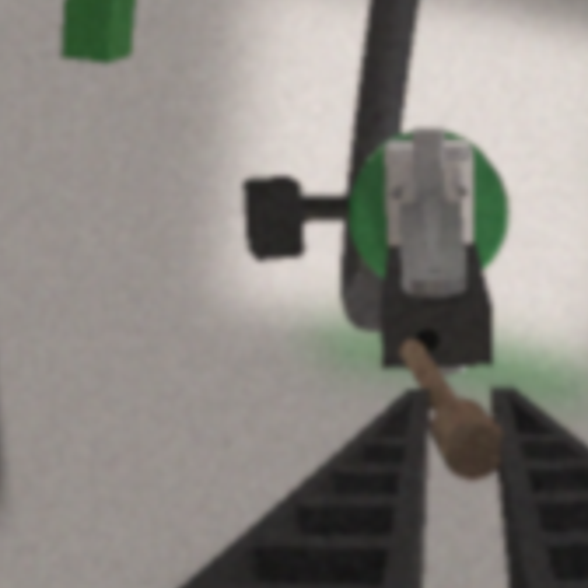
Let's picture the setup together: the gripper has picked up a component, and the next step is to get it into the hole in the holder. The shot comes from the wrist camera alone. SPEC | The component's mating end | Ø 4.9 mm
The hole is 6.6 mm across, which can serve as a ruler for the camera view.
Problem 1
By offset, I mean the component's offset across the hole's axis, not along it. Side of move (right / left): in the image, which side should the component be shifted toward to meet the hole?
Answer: Right
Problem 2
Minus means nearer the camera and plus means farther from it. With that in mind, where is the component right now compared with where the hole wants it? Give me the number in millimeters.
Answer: -7.8 mm
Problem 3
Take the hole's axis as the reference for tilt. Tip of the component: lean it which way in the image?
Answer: Right
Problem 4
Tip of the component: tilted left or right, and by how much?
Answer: Left by 8°
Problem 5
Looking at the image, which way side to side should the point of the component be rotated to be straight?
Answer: Right
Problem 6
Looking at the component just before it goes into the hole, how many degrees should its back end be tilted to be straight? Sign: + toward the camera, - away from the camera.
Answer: -10°
